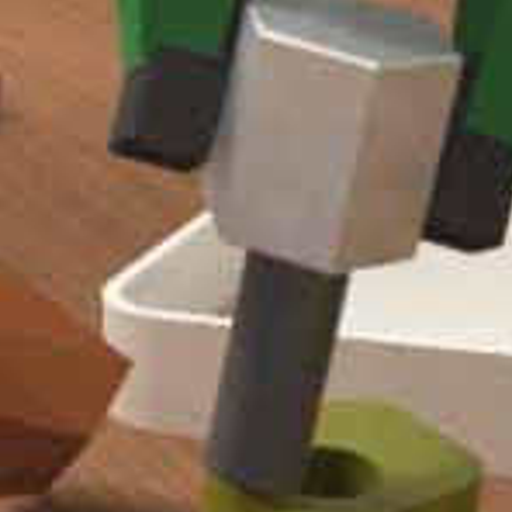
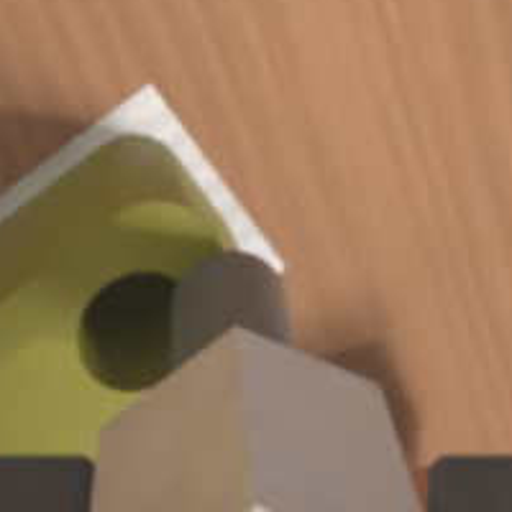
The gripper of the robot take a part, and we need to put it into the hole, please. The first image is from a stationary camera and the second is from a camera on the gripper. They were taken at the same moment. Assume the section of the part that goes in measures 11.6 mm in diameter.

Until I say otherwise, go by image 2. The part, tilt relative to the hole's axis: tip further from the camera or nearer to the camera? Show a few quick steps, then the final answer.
If it were straight, the part would be seen about 26° from end-on
It's seen about 25° from end-on
Its tail end leans 26 - 25 = 1° nearer to the camera, so its tip points further from the camera
Answer: Further
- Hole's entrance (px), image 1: (328, 472)
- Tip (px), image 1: (254, 466)
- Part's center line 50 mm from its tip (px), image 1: (345, 46)
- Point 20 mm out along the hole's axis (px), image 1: (343, 313)
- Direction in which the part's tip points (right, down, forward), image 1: [-0.18, 0.89, 0.43]
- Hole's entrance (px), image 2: (138, 331)
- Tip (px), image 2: (229, 307)
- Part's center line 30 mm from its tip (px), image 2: (248, 487)
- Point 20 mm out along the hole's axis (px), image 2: (161, 441)
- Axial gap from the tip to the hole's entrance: 1.8 mm
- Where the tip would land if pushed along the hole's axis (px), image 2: (226, 299)
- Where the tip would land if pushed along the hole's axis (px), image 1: (253, 480)

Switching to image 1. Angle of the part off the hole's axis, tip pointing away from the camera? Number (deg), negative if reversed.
-1
